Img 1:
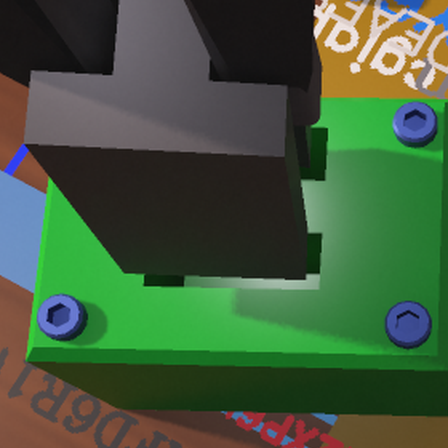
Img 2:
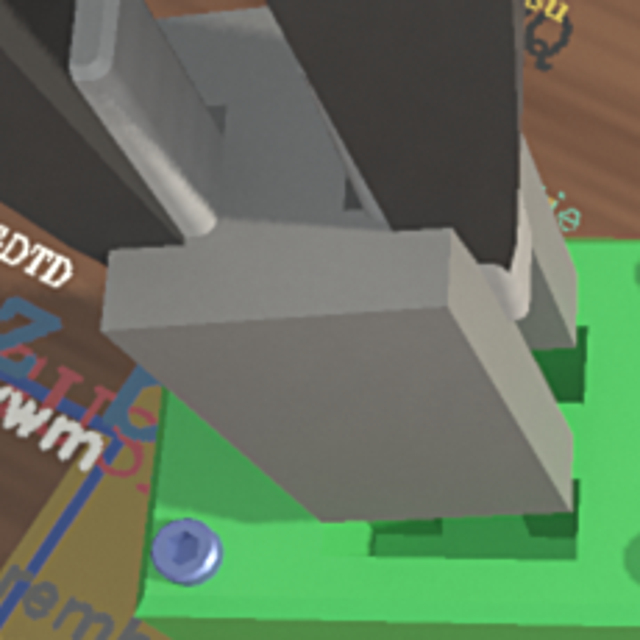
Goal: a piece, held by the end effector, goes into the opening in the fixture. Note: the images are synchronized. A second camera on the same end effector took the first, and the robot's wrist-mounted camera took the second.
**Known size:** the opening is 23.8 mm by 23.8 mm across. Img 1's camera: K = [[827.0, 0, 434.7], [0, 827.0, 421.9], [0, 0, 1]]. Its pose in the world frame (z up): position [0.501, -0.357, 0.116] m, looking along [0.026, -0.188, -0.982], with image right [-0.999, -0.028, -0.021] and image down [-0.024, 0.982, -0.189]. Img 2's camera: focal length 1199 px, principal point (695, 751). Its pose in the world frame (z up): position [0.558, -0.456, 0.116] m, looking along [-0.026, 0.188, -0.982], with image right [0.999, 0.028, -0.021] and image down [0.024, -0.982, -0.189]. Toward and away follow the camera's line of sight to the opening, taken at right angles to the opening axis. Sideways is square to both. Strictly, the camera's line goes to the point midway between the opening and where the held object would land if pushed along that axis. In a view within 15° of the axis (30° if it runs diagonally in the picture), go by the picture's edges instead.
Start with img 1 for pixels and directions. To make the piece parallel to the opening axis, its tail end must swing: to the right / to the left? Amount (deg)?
left, 5 deg

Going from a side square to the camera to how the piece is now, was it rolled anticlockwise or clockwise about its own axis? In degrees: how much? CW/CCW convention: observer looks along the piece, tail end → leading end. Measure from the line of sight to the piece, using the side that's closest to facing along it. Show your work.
Across its leading end, its midline runs from (130, 189) to (308, 197)
Square to the camera, that would run from (134, 219) to (304, 168)
So it's rolled about 21° clockwise
Final answer: clockwise, 21 deg

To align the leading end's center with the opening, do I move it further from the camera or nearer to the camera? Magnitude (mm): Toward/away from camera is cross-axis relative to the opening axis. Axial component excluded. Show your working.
Img 1: leading end at (220, 193), opening at (237, 205)
Img 2: leading end at (450, 398), opening at (457, 438)
Let g be the gap along the axis, d the offset away from img 1's camera, and s the offset to the right in img 1
s ≈ -1.1 mm
In img 1 it looks 2.3 mm out along the axis: 0.49 g + 0.87 d + 0.01 s = 2.3
In img 2 it looks 3.4 mm out along the axis: 0.47 g - 0.88 d - 0.07 s = 3.4
Solving: g = 5.9 mm, d = -0.6 mm
Final answer: further, 0.6 mm

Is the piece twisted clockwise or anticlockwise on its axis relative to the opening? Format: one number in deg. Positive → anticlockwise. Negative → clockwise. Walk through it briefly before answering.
Across its leading end, its midline runs from (130, 189) to (308, 197)
Matched to the opening, that would run from (130, 187) to (308, 199)
So it's rolled about 1° anticlockwise
Final answer: 1

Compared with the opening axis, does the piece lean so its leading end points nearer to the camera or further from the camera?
further

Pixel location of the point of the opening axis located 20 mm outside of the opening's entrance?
(192, 127)

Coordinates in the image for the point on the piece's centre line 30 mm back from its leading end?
(169, 50)

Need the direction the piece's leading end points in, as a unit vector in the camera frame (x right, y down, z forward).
[-0.09, 0.18, 0.98]

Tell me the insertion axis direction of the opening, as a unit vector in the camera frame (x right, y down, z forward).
[0.02, 0.19, 0.98]

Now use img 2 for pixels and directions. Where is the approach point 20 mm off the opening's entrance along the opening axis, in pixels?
(401, 325)

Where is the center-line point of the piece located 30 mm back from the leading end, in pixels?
(299, 179)

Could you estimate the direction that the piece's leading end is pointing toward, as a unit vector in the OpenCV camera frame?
[0.13, 0.19, 0.97]

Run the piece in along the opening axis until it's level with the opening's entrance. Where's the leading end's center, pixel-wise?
(464, 427)

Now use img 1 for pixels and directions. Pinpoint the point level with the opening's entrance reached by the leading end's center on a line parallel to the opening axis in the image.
(232, 213)
